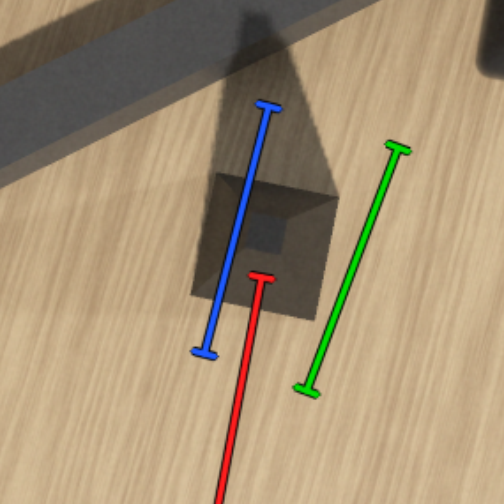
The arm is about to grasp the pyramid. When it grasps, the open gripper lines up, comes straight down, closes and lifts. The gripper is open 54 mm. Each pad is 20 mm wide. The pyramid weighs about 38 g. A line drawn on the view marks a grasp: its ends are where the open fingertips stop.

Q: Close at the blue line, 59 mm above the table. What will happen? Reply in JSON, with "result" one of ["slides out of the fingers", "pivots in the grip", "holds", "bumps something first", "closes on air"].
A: {"result": "holds"}
